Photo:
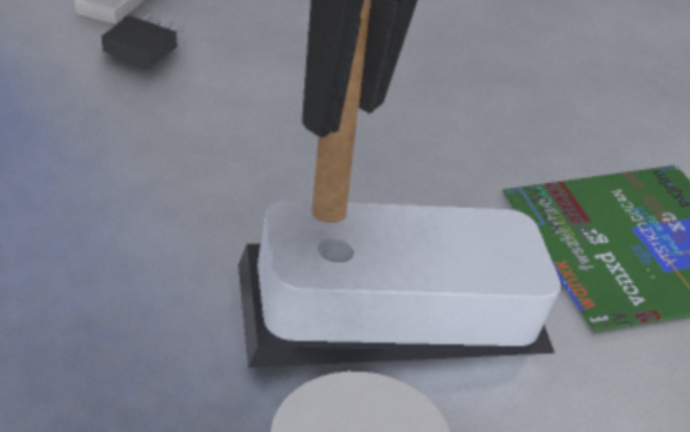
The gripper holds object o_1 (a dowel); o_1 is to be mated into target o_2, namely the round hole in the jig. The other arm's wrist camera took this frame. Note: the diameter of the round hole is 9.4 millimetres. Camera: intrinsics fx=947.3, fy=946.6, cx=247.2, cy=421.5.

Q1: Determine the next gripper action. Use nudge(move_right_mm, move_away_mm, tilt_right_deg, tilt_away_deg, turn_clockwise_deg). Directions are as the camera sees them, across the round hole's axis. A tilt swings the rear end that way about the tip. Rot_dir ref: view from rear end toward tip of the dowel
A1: nudge(3.7, -6.3, 6, -15, 0)
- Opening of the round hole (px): (335, 250)
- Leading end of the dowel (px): (328, 216)
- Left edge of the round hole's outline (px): (317, 246)
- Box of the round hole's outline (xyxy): [317, 238, 353, 262]
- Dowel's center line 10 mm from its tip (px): (332, 178)
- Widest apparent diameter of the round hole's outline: 36 px
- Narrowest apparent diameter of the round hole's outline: 23 px
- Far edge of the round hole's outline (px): (338, 239)
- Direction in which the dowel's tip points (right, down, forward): [-0.05, 0.83, 0.56]
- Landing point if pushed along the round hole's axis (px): (325, 232)
